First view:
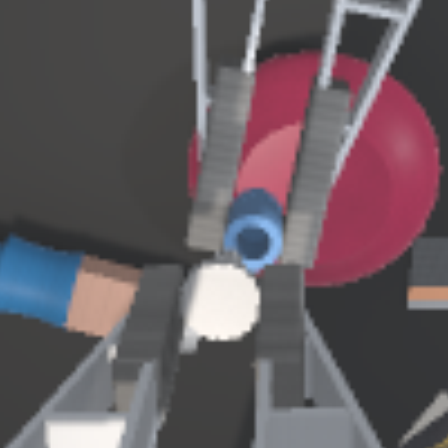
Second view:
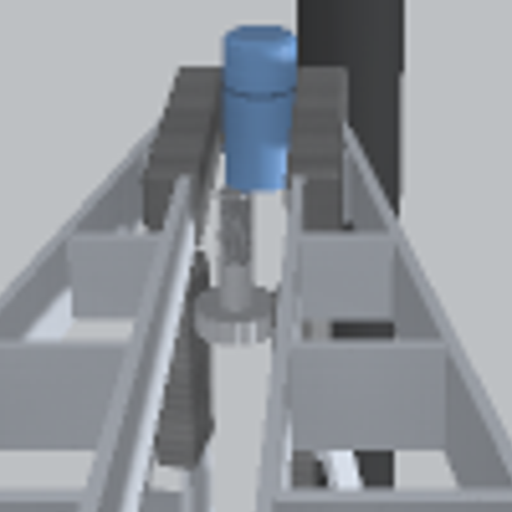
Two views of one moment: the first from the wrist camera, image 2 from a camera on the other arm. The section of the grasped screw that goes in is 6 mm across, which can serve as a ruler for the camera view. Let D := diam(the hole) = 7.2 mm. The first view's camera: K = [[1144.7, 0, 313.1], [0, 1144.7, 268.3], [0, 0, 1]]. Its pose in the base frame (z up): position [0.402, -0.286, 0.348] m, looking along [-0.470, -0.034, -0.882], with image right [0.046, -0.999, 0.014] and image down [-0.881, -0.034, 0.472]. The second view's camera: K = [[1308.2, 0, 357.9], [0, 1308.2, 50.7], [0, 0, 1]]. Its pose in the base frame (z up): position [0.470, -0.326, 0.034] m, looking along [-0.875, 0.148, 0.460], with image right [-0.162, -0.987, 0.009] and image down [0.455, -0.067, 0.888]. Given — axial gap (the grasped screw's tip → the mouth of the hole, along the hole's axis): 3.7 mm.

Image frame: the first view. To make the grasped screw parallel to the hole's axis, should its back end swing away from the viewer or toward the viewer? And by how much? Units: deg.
0°

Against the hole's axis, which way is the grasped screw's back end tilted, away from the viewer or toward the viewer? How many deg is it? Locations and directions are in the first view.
0°

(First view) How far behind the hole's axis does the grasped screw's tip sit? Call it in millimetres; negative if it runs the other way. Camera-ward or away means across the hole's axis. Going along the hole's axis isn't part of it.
3.3

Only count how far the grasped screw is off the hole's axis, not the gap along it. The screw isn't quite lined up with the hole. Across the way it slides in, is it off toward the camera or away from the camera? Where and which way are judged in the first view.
away

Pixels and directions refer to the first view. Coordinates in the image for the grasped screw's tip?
[228, 261]

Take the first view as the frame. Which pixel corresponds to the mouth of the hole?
[252, 243]

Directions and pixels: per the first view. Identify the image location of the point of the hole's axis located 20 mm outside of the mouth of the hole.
[249, 273]

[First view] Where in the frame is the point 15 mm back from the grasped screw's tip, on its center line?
[223, 286]

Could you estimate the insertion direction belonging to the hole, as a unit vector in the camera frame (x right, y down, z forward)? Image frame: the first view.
[-0.02, -0.30, 0.95]

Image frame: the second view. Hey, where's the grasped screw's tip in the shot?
[236, 190]

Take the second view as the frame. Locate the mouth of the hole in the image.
[260, 178]

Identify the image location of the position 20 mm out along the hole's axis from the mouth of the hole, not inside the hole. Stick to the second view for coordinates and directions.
[260, 292]

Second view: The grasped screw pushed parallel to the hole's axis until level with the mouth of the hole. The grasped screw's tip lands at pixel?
[236, 169]

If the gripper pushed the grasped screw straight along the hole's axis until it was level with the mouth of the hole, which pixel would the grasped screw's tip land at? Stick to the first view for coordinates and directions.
[228, 256]

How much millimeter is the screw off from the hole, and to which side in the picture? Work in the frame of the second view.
3.8 mm to the left
